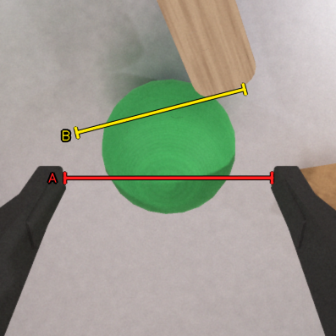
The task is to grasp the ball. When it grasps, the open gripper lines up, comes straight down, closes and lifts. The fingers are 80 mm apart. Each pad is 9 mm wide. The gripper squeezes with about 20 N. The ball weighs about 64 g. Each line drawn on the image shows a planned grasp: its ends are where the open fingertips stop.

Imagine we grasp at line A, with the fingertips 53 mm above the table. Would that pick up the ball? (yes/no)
no
